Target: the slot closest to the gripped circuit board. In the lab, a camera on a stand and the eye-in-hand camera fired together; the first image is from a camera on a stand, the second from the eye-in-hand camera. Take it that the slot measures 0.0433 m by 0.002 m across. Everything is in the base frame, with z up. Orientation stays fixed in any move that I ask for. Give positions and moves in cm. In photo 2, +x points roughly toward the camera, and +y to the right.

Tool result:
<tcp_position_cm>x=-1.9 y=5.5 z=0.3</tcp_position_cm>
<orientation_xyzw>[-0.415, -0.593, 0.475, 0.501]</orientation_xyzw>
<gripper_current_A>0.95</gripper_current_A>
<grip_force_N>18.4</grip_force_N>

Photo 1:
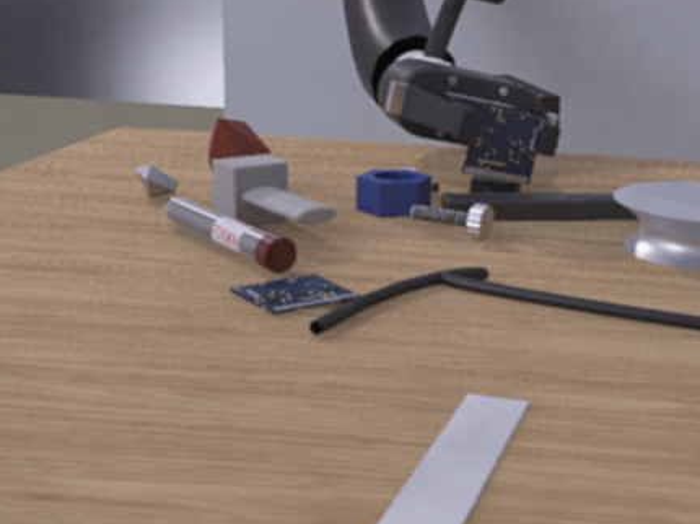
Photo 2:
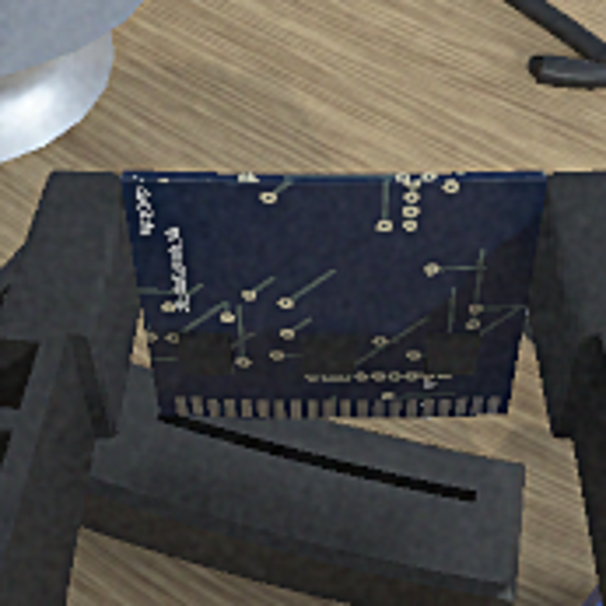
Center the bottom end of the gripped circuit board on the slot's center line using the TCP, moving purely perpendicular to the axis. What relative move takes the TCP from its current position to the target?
x=0.0 y=0.0 z=0.0

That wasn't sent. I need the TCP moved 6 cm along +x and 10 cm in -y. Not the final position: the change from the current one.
x=6.0 y=-10.0 z=0.0

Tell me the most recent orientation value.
[-0.415, -0.593, 0.475, 0.501]
